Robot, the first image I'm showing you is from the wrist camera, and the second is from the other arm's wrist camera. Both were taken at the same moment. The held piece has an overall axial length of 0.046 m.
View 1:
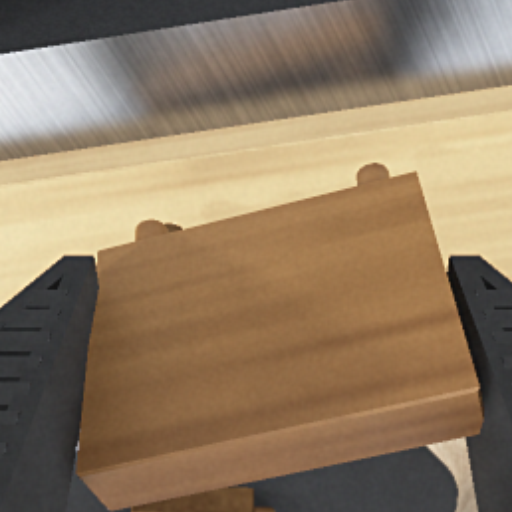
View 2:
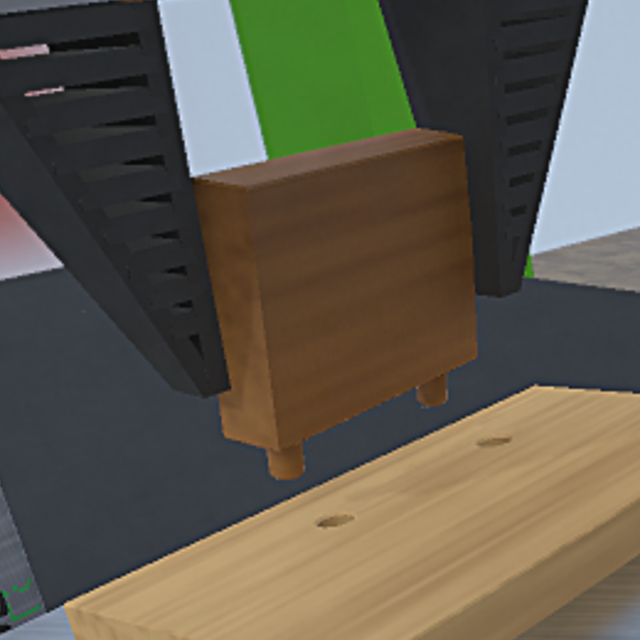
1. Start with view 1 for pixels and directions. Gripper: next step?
Tilt the held piece's tail end 3° to the left and 9° nearer to the camera, pivoting on its leading end. Twist it 7° clockwise, as seen from its tail end. Move the held piece 2.3 mm to the right and 9.8 mm further from the camera. Then push it straight in.
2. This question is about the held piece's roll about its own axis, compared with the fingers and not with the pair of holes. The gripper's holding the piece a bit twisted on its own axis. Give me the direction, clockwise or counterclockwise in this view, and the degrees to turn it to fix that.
Clockwise, 16°
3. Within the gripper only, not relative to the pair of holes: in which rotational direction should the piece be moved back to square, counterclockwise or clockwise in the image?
Clockwise
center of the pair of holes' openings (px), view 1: (274, 222)
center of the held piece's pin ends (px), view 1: (259, 200)
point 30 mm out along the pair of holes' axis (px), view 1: (278, 343)
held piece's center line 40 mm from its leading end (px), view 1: (279, 414)
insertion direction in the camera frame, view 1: [-0.02, -0.54, 0.84]
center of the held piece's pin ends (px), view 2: (365, 435)
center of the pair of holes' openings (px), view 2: (419, 477)
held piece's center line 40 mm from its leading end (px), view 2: (343, 193)
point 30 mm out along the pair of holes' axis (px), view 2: (381, 299)
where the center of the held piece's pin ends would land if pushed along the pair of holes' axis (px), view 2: (374, 473)
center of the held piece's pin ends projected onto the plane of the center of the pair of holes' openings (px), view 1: (259, 177)
